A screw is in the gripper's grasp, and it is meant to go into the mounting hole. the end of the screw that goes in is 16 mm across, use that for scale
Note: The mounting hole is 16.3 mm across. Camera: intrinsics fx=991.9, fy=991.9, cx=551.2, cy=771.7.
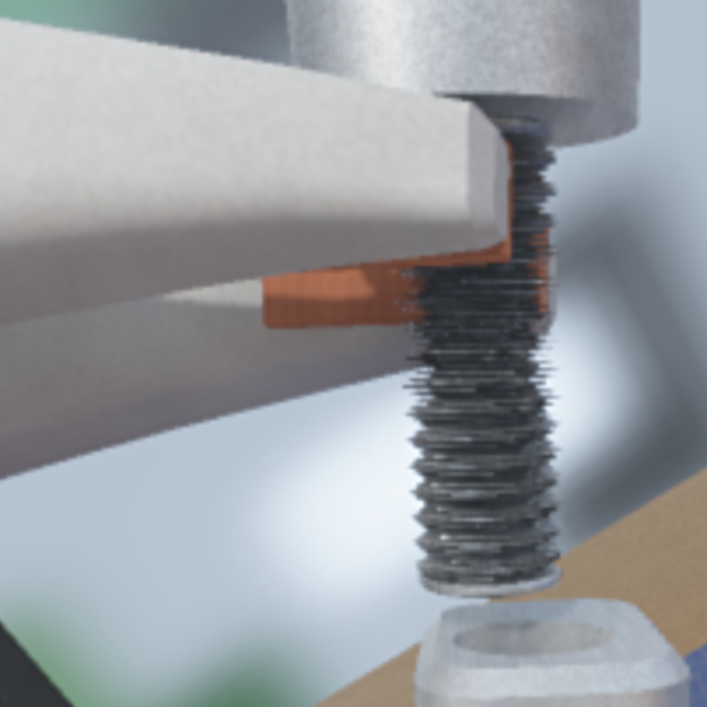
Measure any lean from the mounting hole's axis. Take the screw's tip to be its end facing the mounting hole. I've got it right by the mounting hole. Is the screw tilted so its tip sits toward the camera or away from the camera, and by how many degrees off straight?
Tip away from the camera, 4.4°
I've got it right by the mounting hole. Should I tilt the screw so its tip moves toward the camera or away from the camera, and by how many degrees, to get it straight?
Tip toward the camera, 4.4°
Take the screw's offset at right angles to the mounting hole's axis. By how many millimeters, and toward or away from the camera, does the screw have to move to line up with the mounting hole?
9 mm toward the camera.
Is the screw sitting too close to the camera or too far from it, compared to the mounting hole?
Too far
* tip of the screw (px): (490, 581)
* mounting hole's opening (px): (533, 636)
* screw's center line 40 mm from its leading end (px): (471, 147)
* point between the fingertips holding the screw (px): (529, 238)
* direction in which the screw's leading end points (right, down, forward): [0.02, 0.91, 0.41]
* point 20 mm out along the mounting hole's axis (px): (527, 427)
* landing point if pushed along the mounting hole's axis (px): (491, 620)
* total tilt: 4.4°
